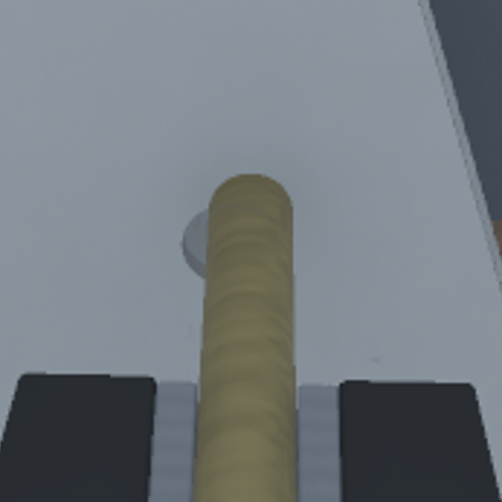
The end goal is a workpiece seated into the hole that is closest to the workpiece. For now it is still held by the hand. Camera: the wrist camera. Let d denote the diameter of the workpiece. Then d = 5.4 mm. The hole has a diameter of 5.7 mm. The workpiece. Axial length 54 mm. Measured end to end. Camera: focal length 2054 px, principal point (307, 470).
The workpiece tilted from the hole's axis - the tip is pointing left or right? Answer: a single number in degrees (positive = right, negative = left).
0

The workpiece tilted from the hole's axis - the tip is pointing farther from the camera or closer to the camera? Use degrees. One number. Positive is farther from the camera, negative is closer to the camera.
-2

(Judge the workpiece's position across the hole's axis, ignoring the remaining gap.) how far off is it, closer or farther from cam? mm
closer, 3 mm

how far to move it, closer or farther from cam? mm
farther, 3 mm
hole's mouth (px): (225, 245)
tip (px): (250, 211)
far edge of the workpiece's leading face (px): (249, 248)
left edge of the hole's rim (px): (181, 243)
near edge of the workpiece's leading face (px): (252, 173)
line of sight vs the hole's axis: 26°
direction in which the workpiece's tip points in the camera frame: [-0.01, -0.57, 0.82]
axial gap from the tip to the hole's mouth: 0 mm
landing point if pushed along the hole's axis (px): (250, 209)
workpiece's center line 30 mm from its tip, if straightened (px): (245, 461)
